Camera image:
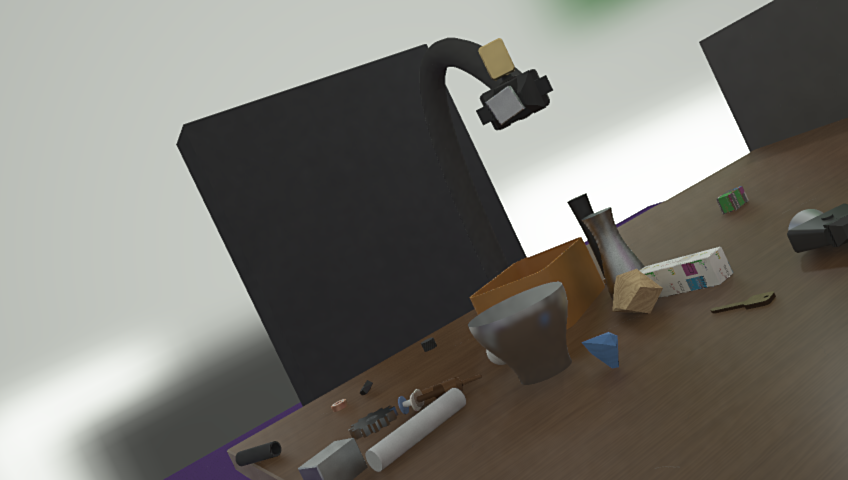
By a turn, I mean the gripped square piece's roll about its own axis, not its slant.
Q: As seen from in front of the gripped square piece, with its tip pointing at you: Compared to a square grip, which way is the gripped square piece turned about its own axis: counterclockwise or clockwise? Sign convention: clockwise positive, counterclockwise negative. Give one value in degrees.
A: -9
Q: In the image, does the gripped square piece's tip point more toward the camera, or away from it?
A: Toward
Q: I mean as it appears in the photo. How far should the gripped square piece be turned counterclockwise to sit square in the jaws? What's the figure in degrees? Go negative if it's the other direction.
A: -9
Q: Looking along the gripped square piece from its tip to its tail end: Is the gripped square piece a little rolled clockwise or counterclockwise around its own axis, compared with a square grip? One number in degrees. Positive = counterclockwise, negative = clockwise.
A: +9
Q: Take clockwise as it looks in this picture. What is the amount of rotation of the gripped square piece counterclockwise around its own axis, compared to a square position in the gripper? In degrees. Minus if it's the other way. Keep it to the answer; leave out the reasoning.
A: +9
